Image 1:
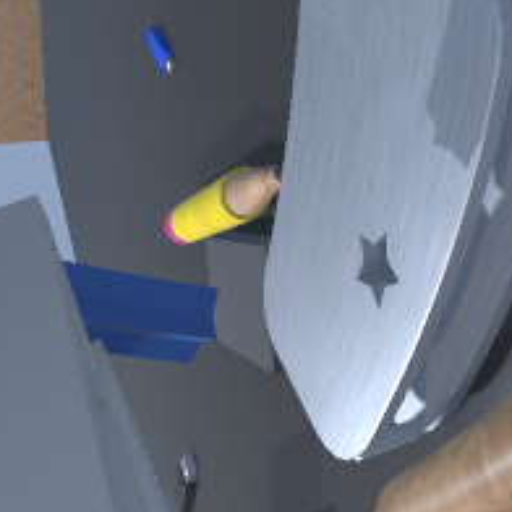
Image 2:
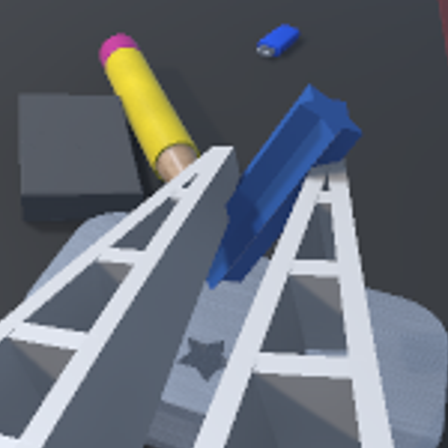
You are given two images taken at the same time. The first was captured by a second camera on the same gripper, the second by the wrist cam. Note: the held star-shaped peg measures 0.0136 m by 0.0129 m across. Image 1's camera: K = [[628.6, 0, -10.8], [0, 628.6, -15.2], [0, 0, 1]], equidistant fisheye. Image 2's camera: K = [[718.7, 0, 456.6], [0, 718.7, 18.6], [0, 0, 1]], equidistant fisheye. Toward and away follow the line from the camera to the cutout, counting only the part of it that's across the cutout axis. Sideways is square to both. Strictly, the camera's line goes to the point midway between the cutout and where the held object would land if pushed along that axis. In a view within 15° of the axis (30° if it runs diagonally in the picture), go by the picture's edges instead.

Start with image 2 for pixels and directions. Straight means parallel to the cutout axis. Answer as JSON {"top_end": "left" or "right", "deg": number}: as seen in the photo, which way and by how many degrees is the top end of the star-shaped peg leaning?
{"top_end": "right", "deg": 21}
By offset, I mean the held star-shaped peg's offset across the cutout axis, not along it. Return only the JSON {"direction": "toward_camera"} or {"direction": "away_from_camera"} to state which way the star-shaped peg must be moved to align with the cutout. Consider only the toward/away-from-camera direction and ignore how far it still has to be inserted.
{"direction": "away_from_camera"}
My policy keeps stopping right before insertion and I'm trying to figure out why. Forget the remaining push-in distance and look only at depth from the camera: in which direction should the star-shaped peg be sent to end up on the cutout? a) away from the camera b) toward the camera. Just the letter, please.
a
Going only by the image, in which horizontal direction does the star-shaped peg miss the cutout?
Leftward
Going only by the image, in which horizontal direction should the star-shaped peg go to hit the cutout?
Rightward
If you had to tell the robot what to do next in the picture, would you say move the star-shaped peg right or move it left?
I'd say move it right.
